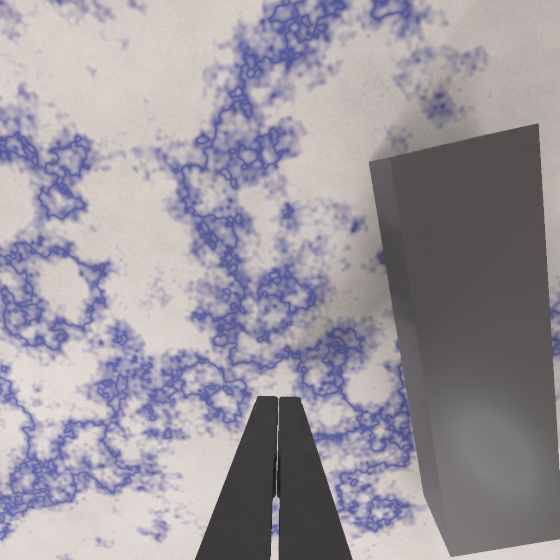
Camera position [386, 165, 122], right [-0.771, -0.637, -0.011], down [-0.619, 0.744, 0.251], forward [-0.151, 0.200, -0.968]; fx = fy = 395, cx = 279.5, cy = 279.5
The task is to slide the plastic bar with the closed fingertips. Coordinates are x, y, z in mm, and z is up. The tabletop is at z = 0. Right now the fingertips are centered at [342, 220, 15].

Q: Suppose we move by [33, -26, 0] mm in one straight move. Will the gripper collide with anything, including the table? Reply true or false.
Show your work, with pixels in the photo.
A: Path of the gripper's tip: [278, 414] to [245, 284]
Height above the table: 15 mm to 15 mm
Nothing is in the way.
Answer: false
